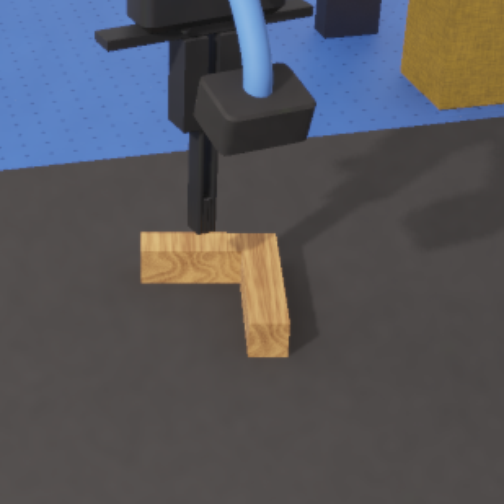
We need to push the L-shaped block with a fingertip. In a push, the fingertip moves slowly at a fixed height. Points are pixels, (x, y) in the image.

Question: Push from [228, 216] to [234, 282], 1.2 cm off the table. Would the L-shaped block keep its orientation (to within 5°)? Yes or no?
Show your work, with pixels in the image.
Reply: In the image, it goes mostly down.
The center of mass is at [234, 278].
The push's line passes through the center of mass.
Pushing down, through the center of mass, slides it with almost no turn.
Answer: Yes
